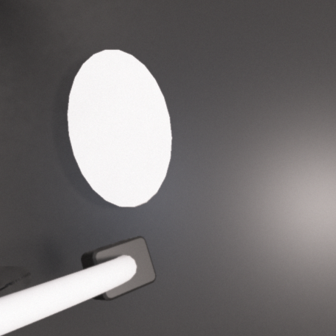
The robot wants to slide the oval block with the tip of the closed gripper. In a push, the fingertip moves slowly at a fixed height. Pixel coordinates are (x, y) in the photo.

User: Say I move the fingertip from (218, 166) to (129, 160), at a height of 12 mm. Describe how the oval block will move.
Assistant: It slides, and turns clockwise by about 20° (seen from above).
